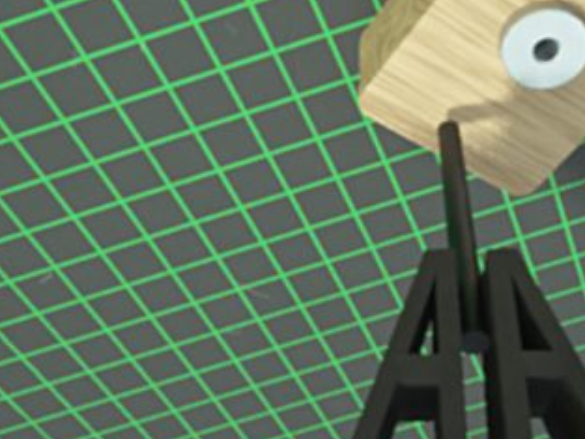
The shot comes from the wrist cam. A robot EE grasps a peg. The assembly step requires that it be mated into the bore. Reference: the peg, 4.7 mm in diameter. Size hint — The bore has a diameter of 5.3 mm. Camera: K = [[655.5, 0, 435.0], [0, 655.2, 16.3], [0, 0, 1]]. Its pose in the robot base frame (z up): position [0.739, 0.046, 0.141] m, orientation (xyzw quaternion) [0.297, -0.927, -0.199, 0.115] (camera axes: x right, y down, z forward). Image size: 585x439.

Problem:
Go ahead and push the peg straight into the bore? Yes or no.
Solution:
No. Tilt the peg's rear end 2 degrees right, pivoting on its tip. Move the peg 23.7 mm right and 10.4 mm to the near side. Then guide it straight in.

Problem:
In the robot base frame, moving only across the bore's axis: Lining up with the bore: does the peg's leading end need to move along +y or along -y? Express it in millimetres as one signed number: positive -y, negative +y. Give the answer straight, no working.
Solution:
25.4

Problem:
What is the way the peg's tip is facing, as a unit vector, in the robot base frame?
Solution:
[-0.05, -0.01, -1.00]

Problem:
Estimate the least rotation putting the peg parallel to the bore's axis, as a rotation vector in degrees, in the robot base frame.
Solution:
[1, -3, 0]

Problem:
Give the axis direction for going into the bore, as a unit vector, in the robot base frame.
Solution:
[0.00, 0.00, -1.00]

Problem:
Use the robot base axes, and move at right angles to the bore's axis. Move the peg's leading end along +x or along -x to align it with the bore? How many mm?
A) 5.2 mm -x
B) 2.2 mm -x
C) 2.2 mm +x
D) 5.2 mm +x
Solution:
A
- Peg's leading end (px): [448, 129]
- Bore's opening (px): [547, 51]
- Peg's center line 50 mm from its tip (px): [473, 342]
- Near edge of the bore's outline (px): [544, 40]
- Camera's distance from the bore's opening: 13.1 cm
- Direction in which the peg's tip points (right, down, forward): [-0.05, -0.42, 0.91]
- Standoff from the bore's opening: 0.3 mm
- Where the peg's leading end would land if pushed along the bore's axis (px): [448, 129]
